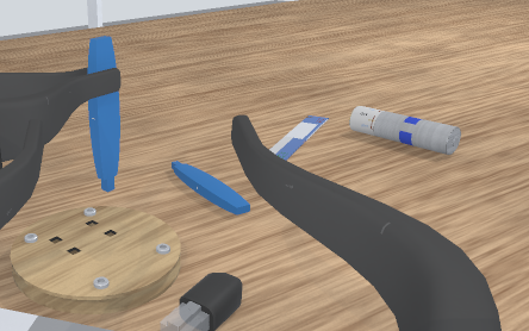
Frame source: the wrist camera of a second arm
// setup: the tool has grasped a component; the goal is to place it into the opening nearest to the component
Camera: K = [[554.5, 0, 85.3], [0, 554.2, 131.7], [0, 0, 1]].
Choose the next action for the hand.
It's lined up and straight, so push it straight in.
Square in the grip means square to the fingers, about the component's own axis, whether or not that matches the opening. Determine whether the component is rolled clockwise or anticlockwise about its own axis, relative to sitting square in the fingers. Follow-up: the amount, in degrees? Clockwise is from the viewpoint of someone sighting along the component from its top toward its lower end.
Hard to tell from this view: probably between 8.0° clockwise and 51.0° anticlockwise. A closer look or another angle would help.
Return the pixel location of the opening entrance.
[110, 233]
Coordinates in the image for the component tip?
[108, 189]
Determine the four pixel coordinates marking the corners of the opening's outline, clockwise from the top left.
[103, 233], [110, 229], [117, 233], [109, 236]
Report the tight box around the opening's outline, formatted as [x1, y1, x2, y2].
[103, 229, 117, 236]
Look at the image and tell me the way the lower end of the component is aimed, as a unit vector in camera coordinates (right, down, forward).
[0.06, 0.94, 0.33]
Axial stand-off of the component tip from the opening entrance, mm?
22.9 mm
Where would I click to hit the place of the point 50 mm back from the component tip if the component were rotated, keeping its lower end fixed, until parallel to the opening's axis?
[103, 85]
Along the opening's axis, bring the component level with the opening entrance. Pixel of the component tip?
[110, 233]
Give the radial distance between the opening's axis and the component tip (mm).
0.0 mm
